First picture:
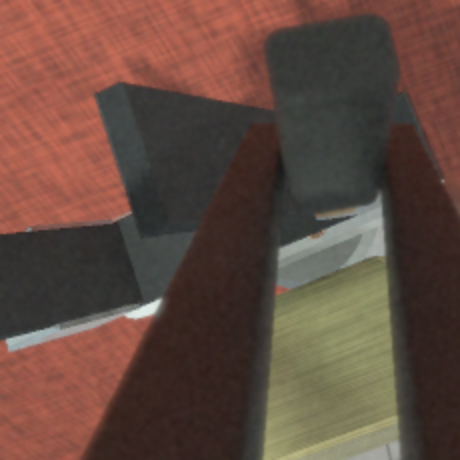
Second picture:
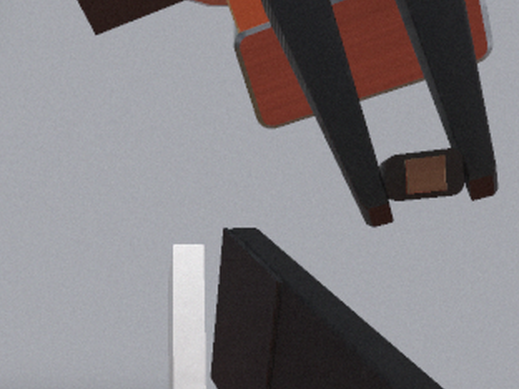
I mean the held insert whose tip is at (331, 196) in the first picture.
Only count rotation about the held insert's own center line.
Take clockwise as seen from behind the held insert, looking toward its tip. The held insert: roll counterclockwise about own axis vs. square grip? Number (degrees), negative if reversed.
+11
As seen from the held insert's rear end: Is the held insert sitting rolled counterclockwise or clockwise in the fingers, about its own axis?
counterclockwise
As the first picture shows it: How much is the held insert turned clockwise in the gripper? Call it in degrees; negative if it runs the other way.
-11
